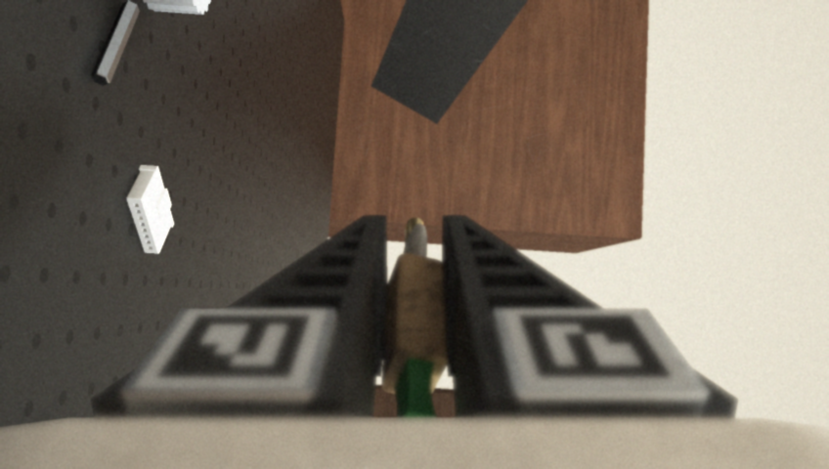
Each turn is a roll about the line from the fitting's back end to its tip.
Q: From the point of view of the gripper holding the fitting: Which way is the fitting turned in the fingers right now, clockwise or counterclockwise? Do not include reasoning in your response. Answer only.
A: clockwise
